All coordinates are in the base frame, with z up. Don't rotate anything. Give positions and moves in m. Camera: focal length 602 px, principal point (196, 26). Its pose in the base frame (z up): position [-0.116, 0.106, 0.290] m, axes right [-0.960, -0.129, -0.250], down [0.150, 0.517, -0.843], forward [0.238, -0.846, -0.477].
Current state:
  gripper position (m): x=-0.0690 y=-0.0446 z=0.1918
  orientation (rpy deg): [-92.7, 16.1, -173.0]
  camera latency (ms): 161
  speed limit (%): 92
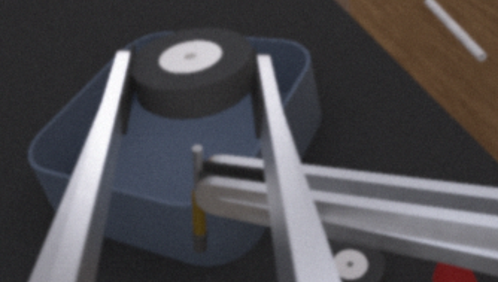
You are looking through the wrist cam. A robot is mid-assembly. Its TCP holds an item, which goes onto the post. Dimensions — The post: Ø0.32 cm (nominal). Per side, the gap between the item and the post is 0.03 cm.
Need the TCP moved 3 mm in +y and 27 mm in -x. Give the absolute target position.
x=-0.0960 y=-0.0416 z=0.1918
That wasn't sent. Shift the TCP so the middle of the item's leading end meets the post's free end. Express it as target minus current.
x=0.0054 y=0.0010 z=-0.0230
